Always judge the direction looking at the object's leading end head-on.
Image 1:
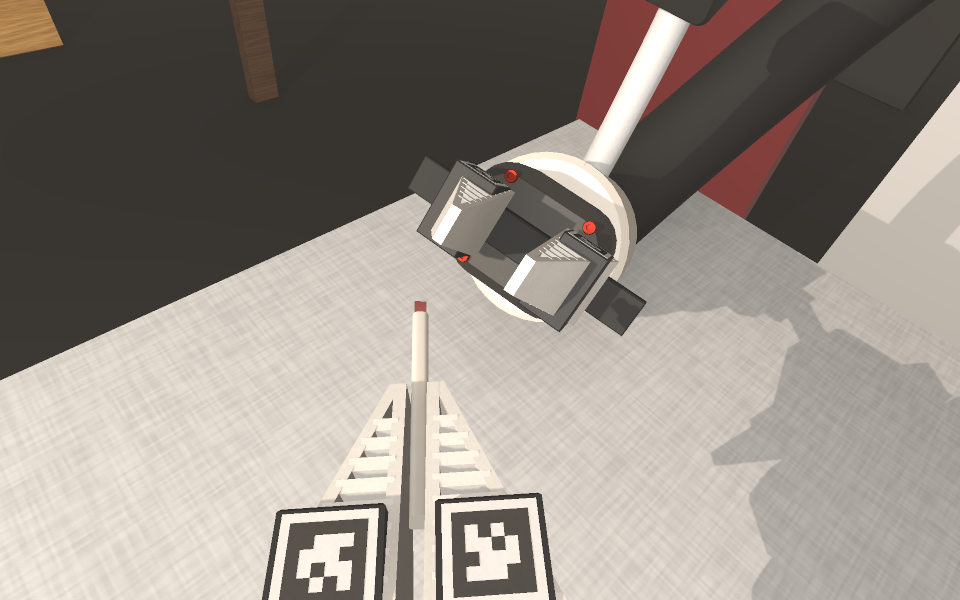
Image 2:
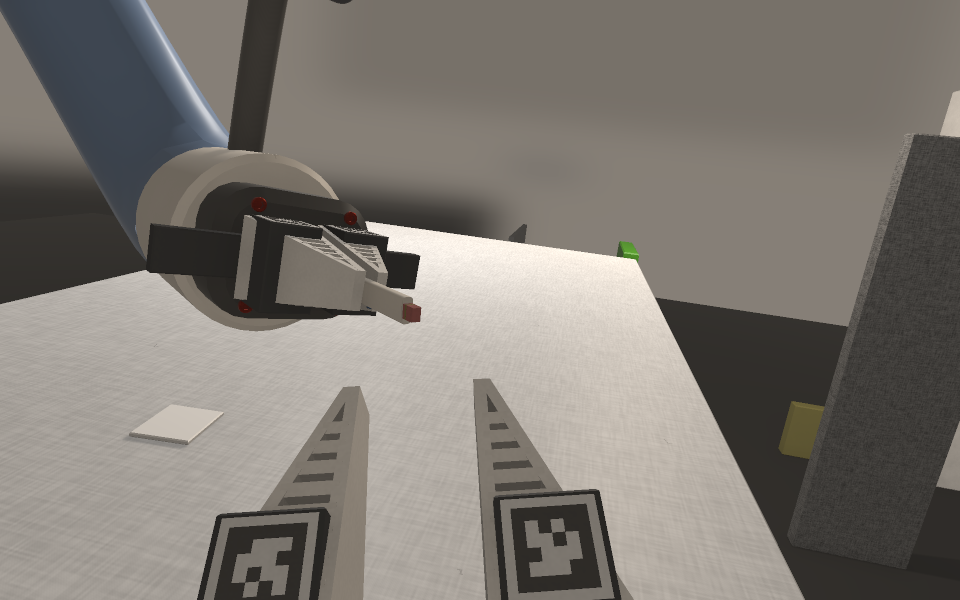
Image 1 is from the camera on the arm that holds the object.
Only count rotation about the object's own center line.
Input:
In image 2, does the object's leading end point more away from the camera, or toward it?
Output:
Toward
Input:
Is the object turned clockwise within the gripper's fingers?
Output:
No
